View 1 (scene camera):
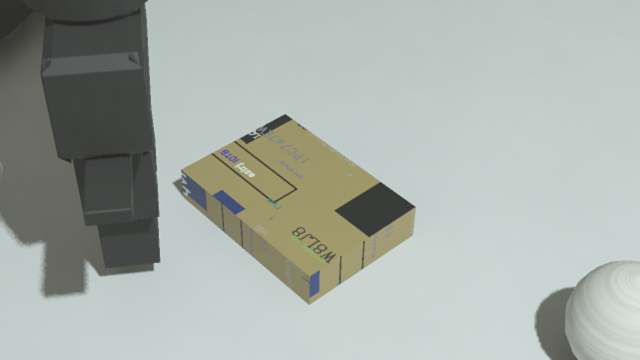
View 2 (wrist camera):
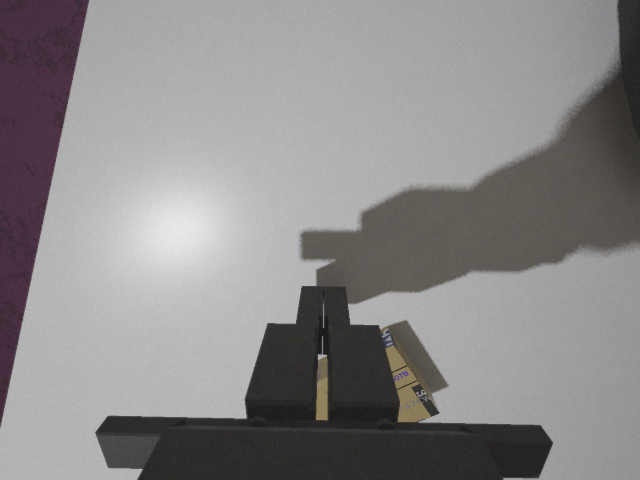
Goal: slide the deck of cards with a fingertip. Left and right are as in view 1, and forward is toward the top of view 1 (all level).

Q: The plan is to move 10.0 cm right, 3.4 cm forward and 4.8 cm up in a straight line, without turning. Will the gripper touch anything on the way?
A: No.
